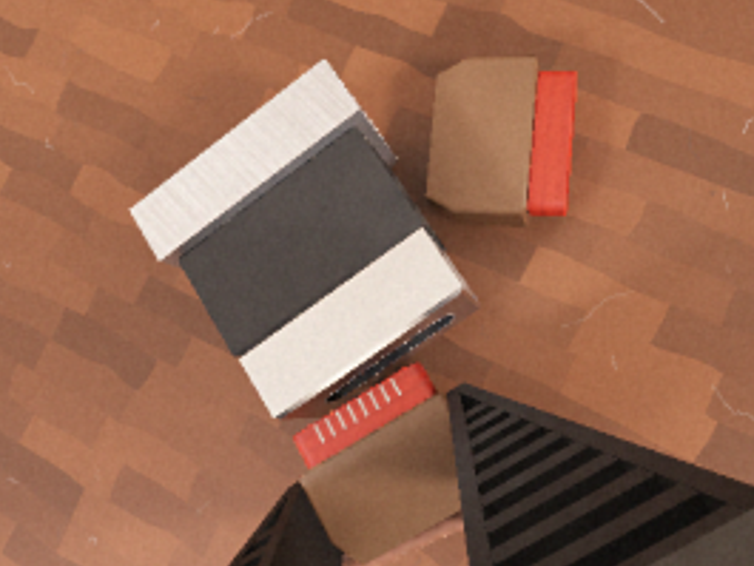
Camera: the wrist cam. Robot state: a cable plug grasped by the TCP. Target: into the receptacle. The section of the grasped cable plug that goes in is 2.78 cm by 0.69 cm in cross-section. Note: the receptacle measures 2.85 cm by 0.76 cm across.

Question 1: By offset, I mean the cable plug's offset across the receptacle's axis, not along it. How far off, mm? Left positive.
9.2 mm
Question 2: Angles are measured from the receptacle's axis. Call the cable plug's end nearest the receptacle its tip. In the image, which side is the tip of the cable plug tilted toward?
Right
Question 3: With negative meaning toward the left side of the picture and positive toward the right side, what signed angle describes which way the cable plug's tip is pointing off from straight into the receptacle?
+3°
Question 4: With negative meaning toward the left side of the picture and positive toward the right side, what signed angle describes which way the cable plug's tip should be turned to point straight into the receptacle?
-3°
